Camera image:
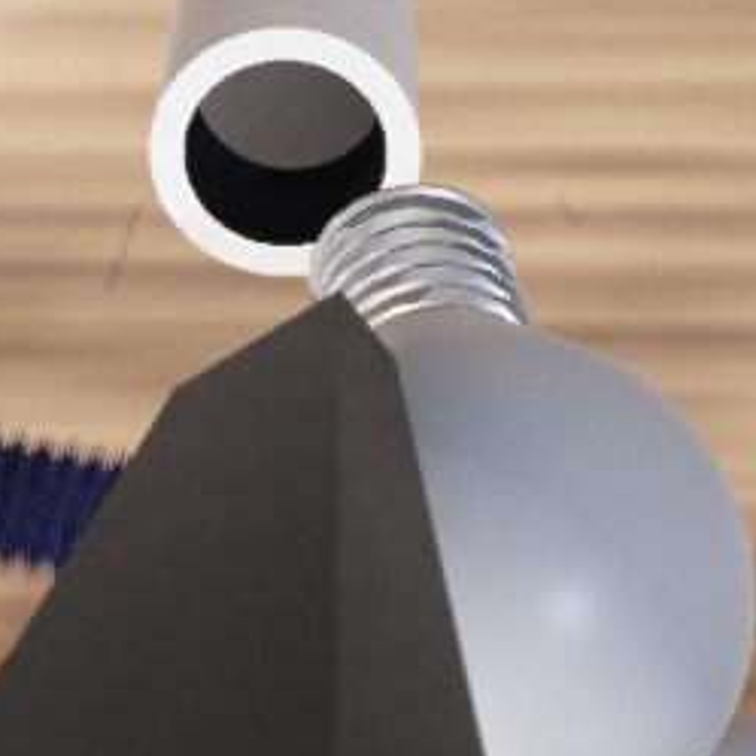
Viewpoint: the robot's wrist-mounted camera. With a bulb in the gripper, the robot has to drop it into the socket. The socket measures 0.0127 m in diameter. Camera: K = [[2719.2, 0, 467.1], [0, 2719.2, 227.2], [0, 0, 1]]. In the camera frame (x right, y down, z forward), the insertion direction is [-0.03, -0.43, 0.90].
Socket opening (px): (285, 154)
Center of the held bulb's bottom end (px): (409, 261)
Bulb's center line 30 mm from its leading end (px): (490, 630)
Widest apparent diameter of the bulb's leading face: 198 px
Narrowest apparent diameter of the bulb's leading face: 155 px
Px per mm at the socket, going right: 16.2
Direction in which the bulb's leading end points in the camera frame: [-0.15, -0.60, 0.79]
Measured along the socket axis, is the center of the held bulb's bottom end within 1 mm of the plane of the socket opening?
No
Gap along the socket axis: 12.8 mm
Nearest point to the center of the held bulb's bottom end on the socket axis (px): (279, 244)
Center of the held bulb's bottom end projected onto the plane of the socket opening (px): (405, 170)
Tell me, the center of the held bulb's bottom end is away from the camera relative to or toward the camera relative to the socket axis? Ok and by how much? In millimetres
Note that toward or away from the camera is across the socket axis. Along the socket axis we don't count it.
Away, 1.0 mm
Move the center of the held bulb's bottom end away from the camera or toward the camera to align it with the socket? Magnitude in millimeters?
Toward, 1.0 mm
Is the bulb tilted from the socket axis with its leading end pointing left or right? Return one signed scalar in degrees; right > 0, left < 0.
-7
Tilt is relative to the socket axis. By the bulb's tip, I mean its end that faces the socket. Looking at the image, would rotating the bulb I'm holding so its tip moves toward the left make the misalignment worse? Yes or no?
Yes
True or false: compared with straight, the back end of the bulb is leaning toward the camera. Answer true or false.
false
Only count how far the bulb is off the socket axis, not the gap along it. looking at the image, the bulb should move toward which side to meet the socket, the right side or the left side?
the left side
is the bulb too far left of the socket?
no
